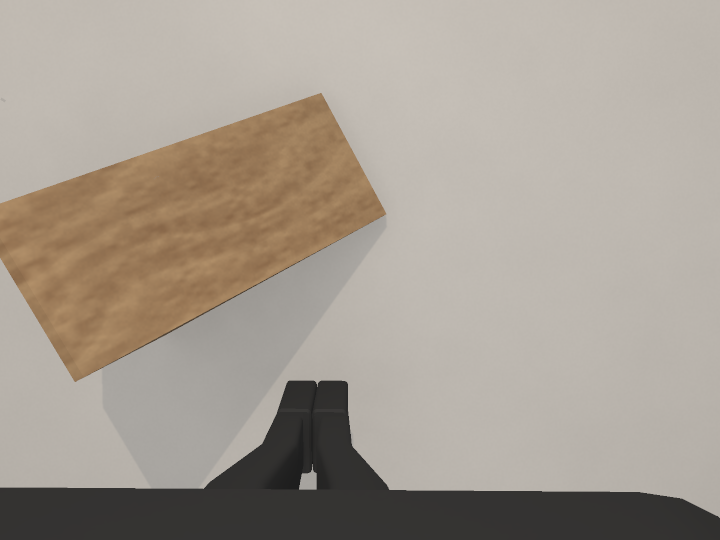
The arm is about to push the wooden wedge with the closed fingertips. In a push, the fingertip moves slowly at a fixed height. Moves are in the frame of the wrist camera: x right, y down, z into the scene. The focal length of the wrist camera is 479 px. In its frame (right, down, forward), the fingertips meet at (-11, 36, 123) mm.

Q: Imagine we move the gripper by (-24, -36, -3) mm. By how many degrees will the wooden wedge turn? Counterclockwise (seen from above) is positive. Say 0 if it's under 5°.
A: 0
